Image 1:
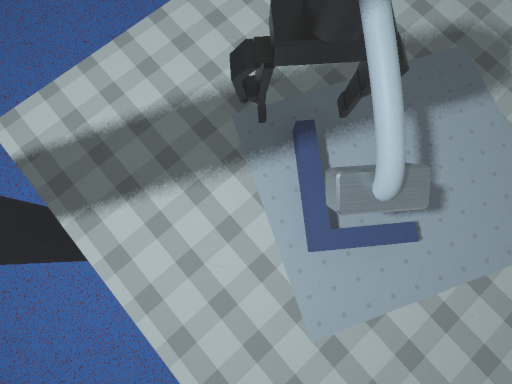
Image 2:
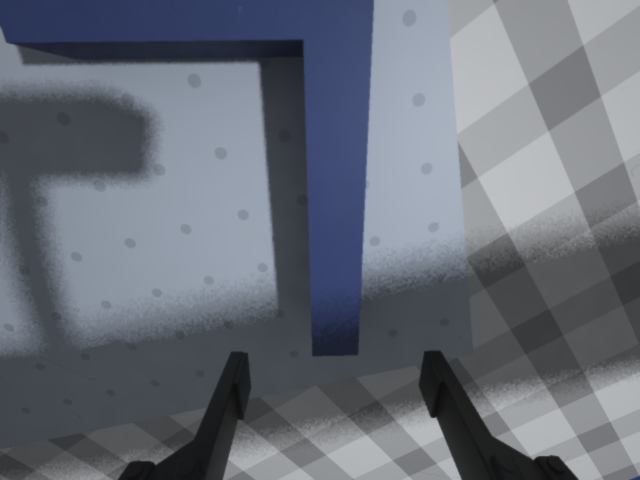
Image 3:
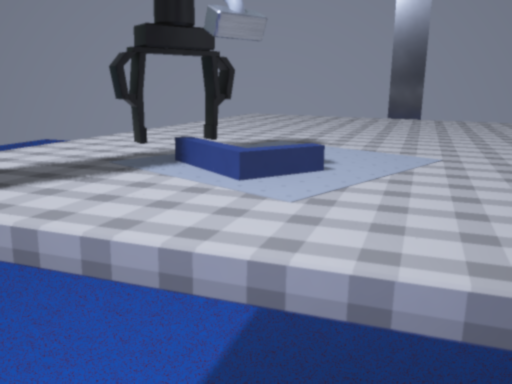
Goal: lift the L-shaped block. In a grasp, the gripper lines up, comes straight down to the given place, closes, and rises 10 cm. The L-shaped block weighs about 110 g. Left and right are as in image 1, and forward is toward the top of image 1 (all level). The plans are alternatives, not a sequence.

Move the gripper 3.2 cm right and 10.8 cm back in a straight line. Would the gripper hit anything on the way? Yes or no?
No

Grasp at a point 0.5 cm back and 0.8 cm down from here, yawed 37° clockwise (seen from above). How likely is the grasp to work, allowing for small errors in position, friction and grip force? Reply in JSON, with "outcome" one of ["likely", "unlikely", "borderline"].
{"outcome": "unlikely"}

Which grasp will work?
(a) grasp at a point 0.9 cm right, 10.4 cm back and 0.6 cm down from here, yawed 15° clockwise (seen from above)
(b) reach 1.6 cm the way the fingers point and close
(a)

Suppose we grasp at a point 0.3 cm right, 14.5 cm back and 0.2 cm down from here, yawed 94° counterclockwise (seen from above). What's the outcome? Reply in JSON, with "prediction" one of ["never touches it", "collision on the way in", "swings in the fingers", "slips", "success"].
{"prediction": "collision on the way in"}

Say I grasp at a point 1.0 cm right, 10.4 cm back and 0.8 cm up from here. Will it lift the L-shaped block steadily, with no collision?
No.

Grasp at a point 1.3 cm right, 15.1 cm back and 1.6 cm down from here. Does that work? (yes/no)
no
